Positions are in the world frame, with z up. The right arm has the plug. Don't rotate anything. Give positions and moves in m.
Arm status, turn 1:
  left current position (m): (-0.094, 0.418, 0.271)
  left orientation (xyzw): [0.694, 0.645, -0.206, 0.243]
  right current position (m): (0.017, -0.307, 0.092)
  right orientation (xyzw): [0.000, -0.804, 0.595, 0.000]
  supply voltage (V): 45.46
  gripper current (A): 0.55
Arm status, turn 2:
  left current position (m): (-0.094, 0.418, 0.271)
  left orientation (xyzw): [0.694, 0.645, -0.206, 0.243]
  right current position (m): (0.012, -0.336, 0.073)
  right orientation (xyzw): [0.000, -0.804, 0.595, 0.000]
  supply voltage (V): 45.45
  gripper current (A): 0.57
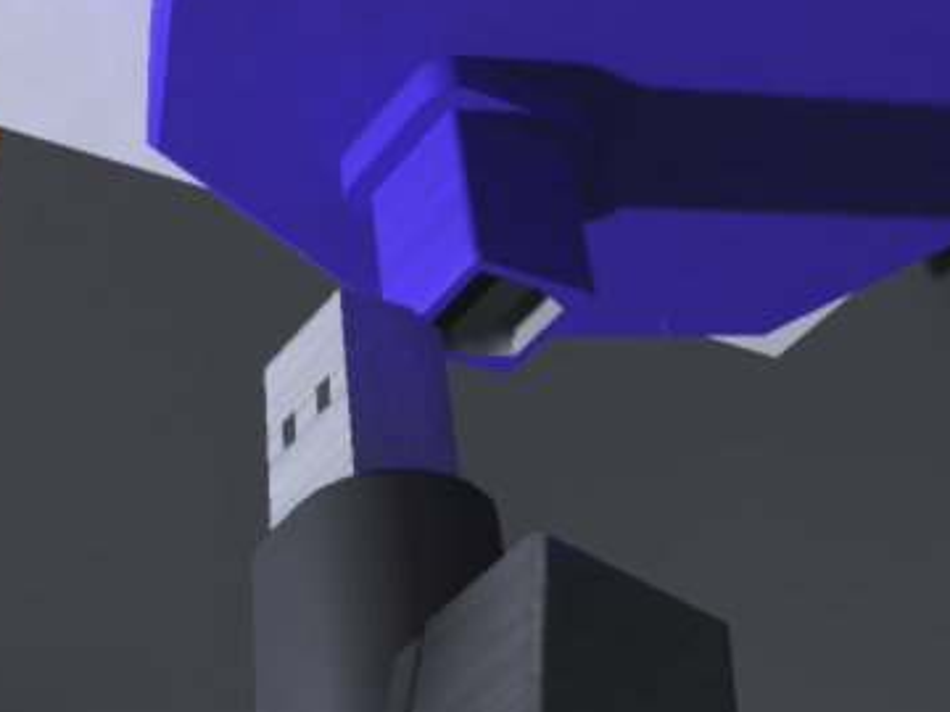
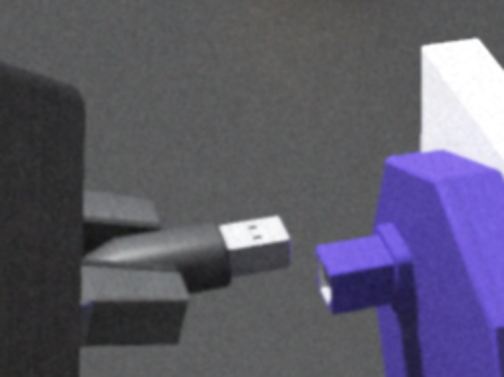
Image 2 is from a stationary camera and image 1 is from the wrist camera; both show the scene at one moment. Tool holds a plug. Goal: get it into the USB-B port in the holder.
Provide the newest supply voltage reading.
45.45 V

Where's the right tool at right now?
(0.012, -0.336, 0.073)

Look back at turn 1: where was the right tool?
(0.017, -0.307, 0.092)

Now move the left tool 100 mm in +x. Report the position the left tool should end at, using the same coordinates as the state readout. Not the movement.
(0.006, 0.418, 0.271)
